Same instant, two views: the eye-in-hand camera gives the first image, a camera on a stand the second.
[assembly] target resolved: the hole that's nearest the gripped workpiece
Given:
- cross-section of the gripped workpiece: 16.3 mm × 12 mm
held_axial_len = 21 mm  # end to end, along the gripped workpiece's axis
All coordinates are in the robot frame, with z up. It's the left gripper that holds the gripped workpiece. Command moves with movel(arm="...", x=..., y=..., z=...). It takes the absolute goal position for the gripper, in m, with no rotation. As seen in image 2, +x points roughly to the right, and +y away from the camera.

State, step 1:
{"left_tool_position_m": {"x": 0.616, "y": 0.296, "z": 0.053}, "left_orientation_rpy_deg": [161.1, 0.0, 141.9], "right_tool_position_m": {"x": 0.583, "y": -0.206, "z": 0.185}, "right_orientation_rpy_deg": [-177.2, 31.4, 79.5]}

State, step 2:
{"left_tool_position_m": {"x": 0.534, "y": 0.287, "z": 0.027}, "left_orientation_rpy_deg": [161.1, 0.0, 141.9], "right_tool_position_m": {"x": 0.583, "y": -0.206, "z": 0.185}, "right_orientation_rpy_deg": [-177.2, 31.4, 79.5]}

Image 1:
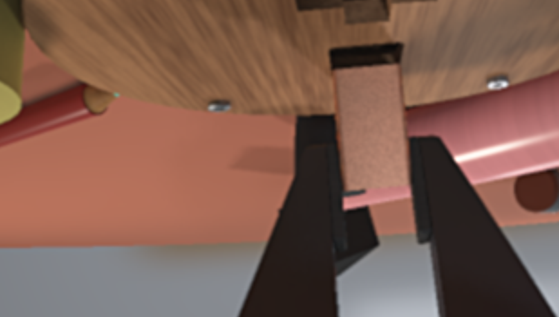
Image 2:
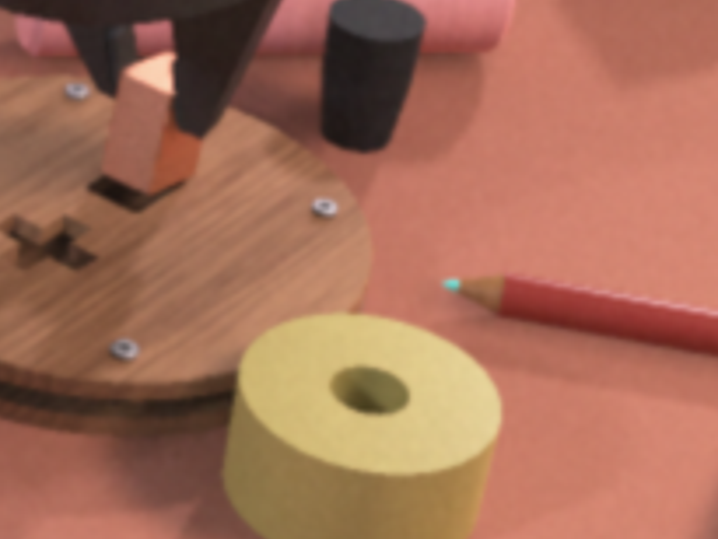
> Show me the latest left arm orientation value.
[161.1, 0.0, 141.9]

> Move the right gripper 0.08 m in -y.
movel(arm="right", x=0.583, y=-0.286, z=0.185)

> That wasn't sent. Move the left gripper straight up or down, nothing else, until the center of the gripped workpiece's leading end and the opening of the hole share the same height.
movel(arm="left", x=0.534, y=0.287, z=0.026)
